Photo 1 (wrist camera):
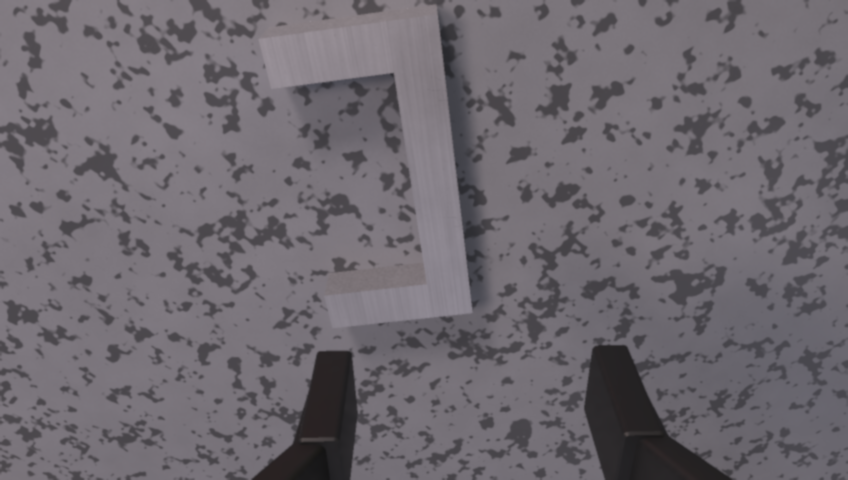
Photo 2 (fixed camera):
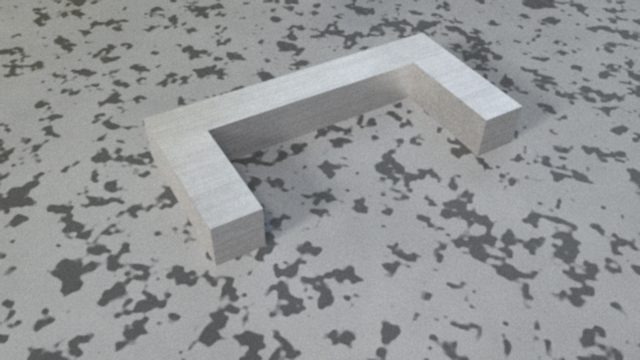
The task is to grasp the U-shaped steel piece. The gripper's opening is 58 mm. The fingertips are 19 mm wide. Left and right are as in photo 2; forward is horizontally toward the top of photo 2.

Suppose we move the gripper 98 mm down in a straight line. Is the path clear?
Yes
